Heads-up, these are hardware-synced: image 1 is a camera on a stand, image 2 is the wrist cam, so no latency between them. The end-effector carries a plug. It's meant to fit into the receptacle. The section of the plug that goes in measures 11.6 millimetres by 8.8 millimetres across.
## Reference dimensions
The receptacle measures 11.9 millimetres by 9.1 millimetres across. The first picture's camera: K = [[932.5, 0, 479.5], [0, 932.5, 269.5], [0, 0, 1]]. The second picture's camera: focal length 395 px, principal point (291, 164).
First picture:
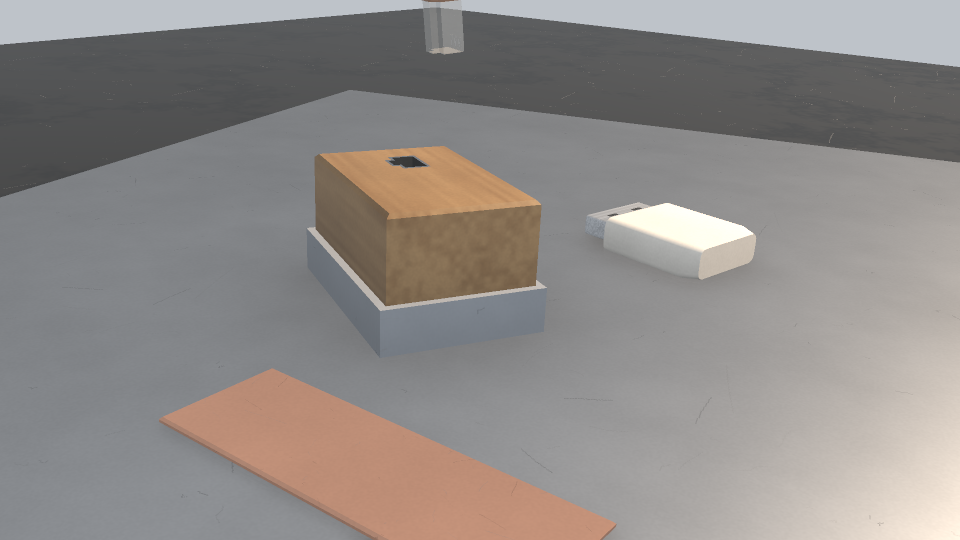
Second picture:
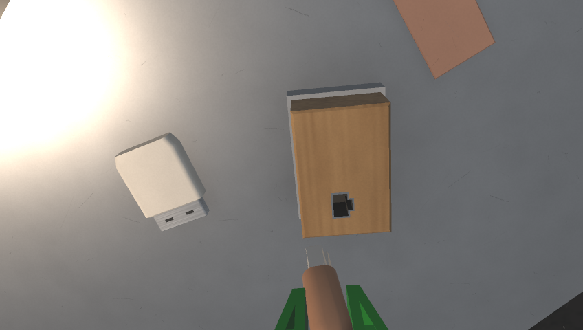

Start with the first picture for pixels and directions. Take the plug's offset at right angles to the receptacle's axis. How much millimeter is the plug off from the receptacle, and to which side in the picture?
10.3 mm to the right
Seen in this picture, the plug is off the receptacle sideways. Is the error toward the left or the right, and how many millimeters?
Toward the right, 10.3 mm
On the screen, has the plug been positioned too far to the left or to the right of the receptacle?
It has been positioned too far to the right.
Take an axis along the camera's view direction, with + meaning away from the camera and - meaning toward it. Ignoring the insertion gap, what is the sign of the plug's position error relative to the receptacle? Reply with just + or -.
+
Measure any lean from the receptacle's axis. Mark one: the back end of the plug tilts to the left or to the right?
left
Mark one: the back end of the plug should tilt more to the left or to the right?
right
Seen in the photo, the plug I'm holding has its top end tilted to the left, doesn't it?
Yes
